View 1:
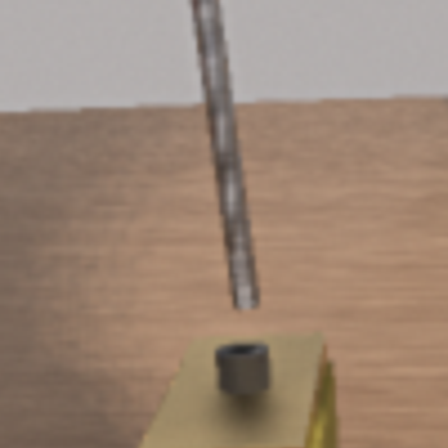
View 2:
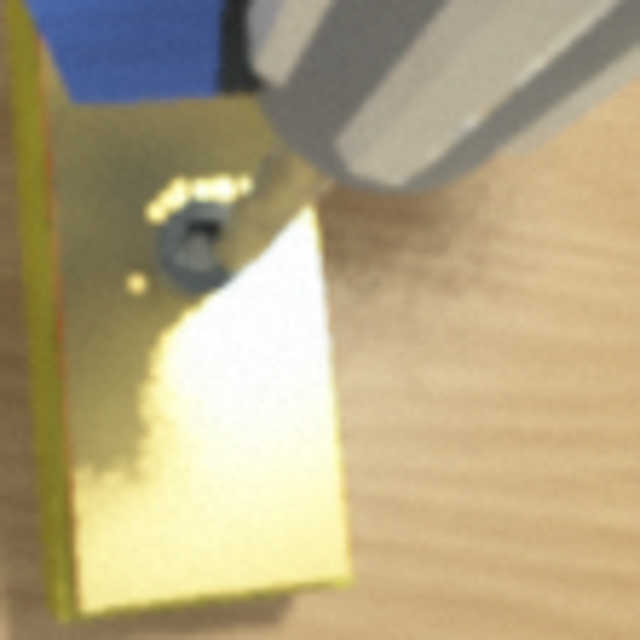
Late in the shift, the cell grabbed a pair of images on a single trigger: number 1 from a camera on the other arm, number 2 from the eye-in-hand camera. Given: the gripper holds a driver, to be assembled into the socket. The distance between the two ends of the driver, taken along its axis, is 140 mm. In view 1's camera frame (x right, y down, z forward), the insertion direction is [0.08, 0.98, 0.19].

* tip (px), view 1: (247, 307)
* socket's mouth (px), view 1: (242, 349)
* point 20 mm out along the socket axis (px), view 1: (234, 240)
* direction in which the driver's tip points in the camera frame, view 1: [0.14, 0.97, 0.18]
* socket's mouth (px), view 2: (206, 244)
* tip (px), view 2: (238, 247)
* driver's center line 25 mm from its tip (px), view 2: (268, 208)
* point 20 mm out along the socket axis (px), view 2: (239, 214)
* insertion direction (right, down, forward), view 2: [-0.20, 0.24, 0.95]
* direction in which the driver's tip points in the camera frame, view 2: [-0.14, 0.25, 0.96]
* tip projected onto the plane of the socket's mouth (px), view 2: (224, 258)
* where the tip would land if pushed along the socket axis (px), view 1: (250, 351)

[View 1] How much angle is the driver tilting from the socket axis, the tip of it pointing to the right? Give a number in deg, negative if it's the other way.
+3

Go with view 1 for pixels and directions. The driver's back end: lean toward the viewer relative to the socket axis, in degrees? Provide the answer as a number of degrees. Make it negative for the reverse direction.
-1

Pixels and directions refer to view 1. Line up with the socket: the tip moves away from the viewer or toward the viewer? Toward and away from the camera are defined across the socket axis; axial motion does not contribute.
away

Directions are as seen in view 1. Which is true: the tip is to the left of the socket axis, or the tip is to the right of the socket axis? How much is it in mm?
1 mm right

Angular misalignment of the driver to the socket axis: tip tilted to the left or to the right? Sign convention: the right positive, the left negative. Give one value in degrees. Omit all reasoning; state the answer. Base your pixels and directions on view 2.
+4

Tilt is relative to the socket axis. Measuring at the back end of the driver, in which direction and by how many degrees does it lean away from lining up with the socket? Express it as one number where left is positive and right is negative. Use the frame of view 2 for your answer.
+4°
